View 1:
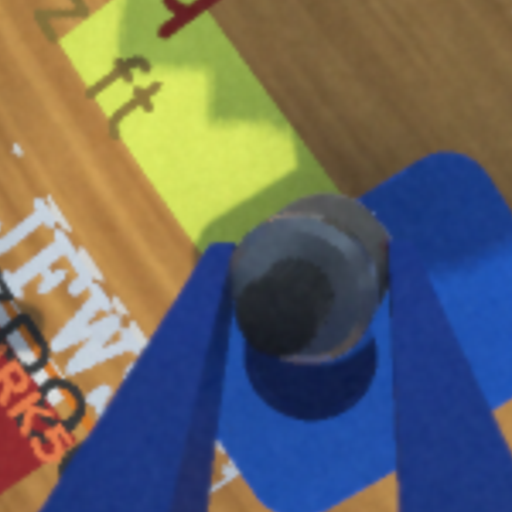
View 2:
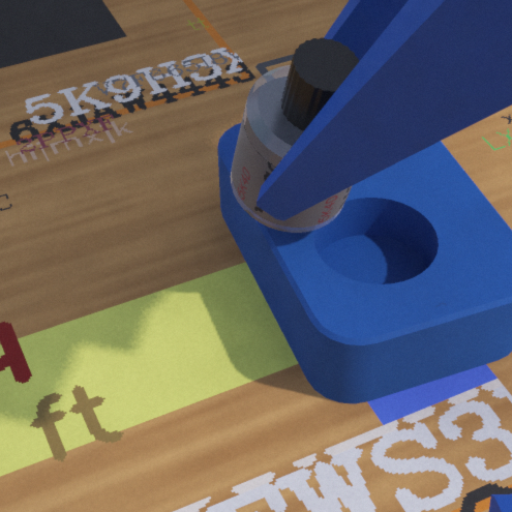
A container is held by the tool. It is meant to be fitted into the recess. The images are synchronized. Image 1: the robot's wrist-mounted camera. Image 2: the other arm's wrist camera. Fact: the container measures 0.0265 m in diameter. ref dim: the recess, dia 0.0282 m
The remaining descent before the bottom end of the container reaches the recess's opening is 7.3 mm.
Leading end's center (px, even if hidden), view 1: [330, 256]
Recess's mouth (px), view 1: [310, 356]
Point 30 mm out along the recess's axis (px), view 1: [298, 383]
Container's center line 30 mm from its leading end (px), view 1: [290, 301]
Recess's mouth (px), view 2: [375, 239]
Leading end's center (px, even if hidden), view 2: [287, 188]
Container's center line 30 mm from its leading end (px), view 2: [316, 96]
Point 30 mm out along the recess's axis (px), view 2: [390, 129]
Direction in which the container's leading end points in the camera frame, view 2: [-0.18, 0.43, 0.88]
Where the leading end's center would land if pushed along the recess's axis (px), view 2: [286, 212]
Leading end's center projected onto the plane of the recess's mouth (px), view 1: [332, 255]
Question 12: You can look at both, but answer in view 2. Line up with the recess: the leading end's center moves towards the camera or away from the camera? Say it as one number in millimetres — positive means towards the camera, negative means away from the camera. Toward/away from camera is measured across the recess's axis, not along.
7
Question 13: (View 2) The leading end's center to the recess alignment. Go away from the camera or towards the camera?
Towards
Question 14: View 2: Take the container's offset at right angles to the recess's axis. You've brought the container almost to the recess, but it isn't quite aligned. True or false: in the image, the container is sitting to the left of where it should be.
True
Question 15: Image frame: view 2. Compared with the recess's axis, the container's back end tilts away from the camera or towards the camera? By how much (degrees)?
Towards, 11.6 degrees
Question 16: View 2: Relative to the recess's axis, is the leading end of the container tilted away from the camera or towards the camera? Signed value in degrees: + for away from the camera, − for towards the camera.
11.6
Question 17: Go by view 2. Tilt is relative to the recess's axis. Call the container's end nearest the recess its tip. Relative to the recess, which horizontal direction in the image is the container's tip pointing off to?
Left
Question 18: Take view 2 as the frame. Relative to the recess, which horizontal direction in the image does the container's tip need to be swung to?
Right
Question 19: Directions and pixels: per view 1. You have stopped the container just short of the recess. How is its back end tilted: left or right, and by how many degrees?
Left, 10.2°
